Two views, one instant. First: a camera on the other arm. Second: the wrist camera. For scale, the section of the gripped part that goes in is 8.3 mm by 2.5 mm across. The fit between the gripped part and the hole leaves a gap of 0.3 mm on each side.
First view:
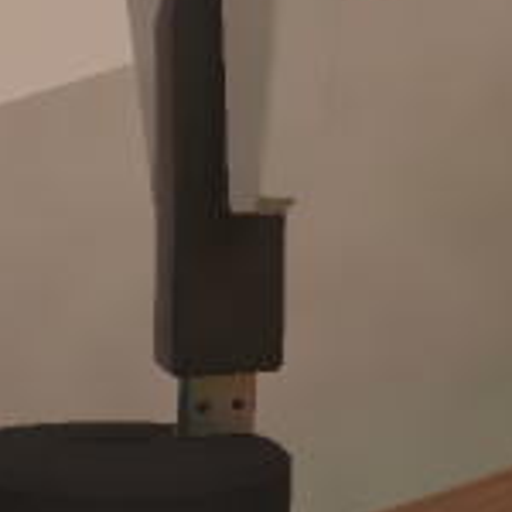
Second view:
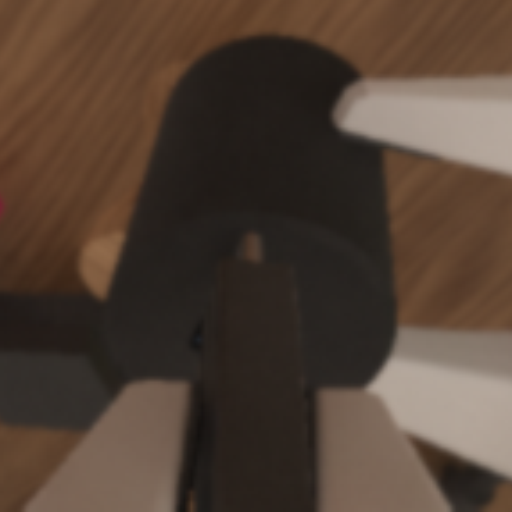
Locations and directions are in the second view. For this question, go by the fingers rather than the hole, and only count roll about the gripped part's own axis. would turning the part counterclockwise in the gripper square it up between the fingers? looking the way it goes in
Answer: yes
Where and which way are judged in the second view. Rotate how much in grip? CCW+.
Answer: +8.8°
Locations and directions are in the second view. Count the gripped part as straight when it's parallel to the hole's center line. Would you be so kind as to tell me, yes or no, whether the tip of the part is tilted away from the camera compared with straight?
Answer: No
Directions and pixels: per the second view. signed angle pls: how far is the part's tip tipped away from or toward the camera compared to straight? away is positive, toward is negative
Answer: -1.6°
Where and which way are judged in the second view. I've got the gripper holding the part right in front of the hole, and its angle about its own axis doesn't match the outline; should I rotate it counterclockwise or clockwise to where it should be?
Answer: Rotate it 13.7° clockwise.
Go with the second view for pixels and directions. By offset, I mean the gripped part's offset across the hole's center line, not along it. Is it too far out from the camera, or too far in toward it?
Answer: Too far in toward the camera, 10.6 mm.
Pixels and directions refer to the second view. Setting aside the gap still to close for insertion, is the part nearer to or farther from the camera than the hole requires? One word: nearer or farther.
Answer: nearer
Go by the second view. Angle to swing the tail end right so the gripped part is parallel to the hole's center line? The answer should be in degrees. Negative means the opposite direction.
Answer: -4.9
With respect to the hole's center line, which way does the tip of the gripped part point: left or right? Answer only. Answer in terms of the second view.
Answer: left
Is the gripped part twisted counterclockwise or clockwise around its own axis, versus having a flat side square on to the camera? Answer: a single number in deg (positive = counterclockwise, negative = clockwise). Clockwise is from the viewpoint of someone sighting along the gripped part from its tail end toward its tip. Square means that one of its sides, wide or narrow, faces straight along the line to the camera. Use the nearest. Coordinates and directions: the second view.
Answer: -11.9
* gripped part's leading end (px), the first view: x=215, y=434
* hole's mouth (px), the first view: x=107, y=439
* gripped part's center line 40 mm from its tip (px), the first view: x=218, y=40
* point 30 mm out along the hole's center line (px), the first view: x=110, y=145
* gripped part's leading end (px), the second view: x=246, y=260
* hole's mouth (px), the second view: x=211, y=327
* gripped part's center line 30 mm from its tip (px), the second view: x=249, y=452
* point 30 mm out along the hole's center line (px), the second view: x=178, y=510
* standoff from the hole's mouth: 0.3 mm
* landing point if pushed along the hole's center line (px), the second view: x=246, y=259
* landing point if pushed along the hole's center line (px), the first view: x=215, y=437
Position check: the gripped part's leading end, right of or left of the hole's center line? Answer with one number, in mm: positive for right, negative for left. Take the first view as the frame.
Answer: 10.9
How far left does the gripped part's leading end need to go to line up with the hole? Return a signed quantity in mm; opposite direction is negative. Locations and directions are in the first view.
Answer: 10.9
